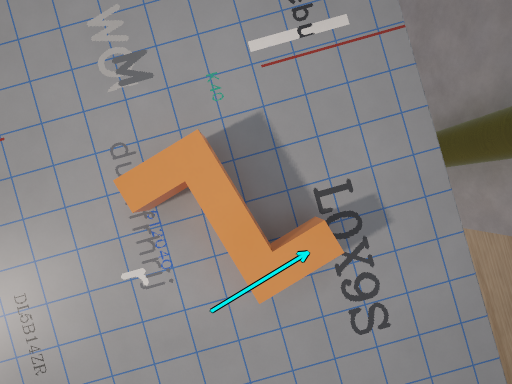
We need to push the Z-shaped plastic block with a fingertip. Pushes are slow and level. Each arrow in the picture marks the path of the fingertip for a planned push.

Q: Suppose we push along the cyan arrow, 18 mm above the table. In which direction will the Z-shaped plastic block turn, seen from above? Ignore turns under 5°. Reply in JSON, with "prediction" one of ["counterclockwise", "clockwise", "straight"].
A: {"prediction": "counterclockwise"}

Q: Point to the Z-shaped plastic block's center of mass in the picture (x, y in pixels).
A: (230, 214)
